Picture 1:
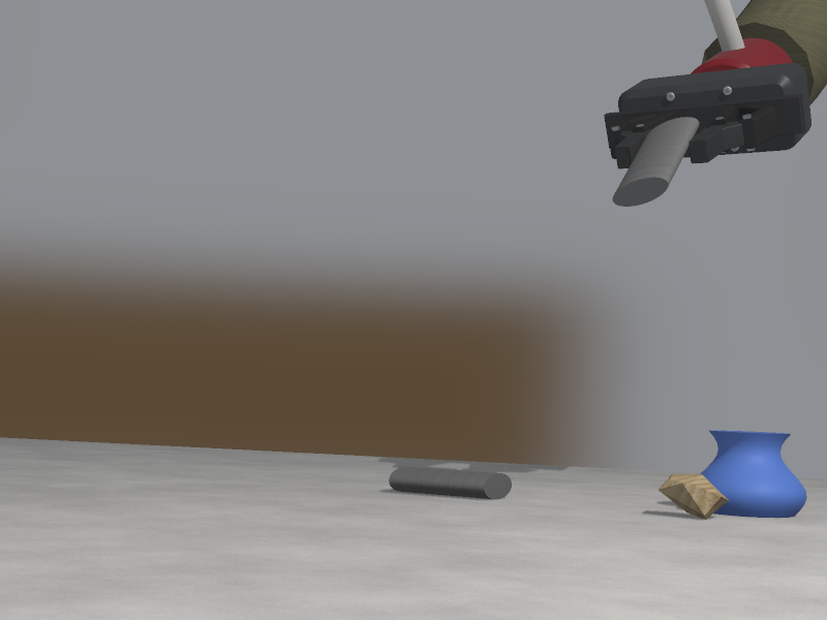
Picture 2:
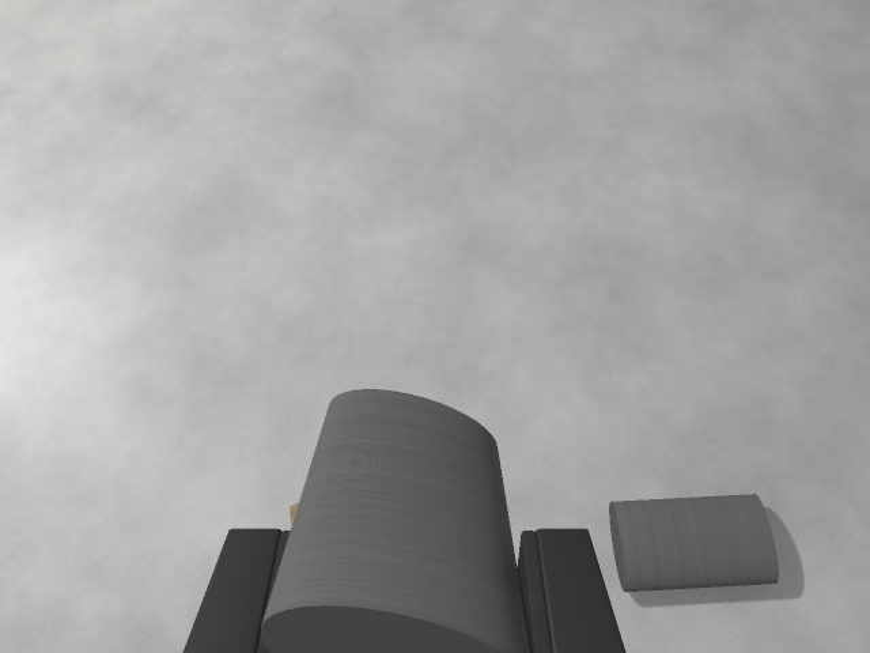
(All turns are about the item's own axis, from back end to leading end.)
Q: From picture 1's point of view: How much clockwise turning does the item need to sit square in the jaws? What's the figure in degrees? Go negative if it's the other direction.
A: 18

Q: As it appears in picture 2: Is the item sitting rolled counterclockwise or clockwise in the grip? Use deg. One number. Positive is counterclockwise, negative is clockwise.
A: -18

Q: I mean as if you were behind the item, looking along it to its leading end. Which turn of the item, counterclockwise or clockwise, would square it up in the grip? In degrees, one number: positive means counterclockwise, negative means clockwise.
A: 18

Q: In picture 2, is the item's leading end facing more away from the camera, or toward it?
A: away
